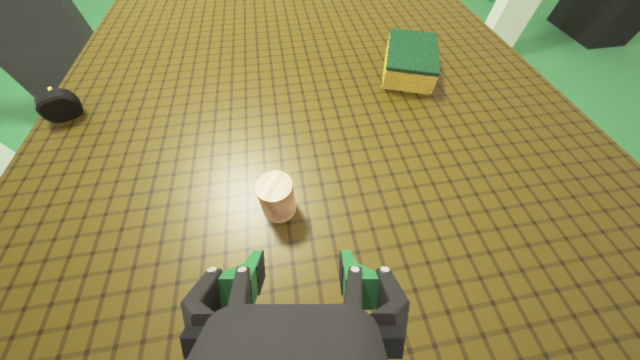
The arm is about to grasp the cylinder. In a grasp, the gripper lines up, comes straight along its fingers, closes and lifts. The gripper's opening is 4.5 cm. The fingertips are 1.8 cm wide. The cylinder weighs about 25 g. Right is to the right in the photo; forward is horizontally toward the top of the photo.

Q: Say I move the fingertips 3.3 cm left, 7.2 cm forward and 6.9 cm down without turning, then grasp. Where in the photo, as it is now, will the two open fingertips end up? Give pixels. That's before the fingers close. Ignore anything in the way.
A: [252, 210] and [297, 210]

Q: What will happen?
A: It's held firmly, and lifts cleanly.

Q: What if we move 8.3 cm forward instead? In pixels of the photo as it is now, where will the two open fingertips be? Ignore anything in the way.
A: [277, 156] and [334, 156]

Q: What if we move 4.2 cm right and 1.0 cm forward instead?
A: [333, 247] and [405, 247]
